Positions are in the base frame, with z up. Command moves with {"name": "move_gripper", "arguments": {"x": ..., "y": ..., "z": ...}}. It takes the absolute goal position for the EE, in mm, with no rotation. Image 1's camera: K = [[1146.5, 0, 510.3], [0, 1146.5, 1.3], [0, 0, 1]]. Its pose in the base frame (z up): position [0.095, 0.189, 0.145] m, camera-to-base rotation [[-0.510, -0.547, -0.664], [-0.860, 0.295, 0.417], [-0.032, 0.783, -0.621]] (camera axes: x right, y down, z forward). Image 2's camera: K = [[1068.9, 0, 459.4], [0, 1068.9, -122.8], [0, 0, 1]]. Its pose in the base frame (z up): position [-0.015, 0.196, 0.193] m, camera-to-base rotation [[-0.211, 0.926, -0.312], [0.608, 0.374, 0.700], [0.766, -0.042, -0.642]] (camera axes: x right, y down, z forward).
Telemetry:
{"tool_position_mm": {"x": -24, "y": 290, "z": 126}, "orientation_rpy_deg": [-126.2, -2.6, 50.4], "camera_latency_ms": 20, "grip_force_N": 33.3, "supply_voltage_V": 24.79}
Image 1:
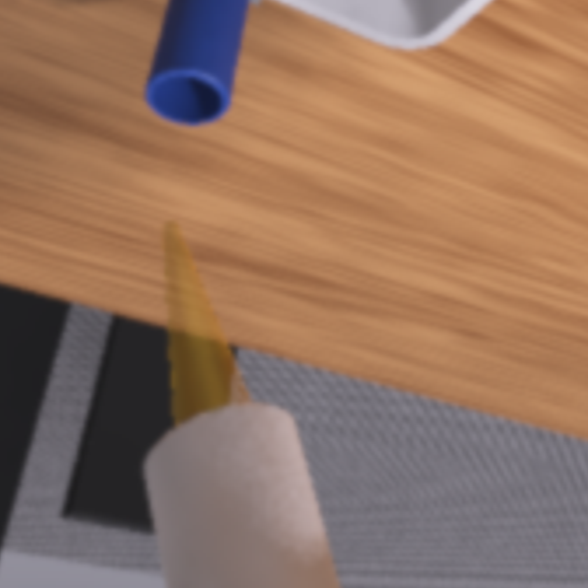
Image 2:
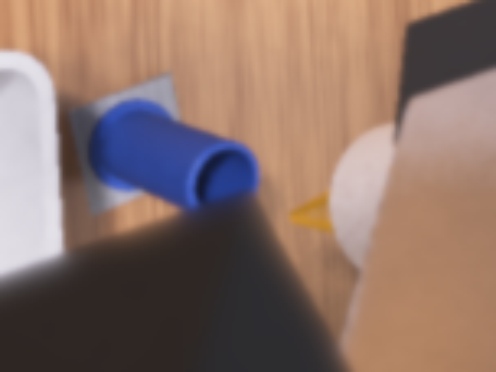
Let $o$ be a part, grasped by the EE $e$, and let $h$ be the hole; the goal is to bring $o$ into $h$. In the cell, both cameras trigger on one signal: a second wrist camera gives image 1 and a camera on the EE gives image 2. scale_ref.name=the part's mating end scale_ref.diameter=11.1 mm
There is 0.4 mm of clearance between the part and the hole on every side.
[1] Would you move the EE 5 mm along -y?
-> {"name": "move_gripper", "arguments": {"x": -24, "y": 285, "z": 126}}

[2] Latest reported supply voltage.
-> 24.79 V

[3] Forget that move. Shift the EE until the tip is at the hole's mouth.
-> {"name": "move_gripper", "arguments": {"x": -27, "y": 296, "z": 100}}
